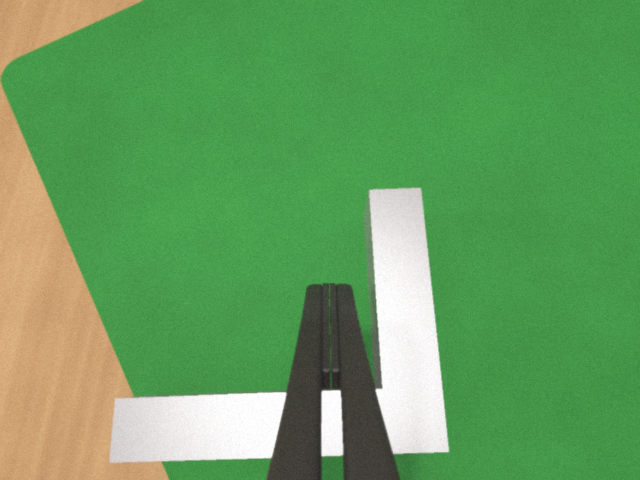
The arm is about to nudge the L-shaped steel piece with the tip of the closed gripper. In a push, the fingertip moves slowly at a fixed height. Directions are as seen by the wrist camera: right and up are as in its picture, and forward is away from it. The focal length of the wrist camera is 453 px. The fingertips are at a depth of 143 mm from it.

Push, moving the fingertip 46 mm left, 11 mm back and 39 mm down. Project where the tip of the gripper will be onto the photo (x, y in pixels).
(171, 429)

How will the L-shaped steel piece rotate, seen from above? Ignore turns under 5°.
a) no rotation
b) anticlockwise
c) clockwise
b

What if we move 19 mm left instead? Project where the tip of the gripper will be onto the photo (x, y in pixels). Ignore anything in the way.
(267, 290)

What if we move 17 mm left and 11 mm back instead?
(270, 295)

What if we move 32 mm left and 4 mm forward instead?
(228, 289)

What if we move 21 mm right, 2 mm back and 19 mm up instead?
(398, 229)

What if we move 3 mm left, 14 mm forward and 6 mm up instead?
(318, 267)
